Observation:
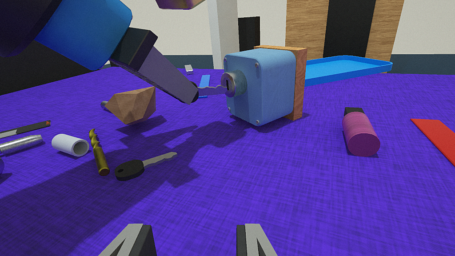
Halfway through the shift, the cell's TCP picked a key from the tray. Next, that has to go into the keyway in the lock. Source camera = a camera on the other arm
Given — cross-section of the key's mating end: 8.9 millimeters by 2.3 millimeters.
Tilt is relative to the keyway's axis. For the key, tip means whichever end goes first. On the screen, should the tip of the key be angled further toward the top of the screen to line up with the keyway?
Yes
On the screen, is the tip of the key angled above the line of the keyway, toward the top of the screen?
No
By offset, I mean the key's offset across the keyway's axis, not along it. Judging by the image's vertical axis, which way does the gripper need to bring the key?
Up
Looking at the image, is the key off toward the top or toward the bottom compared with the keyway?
It's off toward the bottom of the image.
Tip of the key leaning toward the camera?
Yes
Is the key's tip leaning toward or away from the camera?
It's leaning toward the camera.
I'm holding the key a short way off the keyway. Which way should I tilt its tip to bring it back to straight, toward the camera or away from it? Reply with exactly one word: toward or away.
away
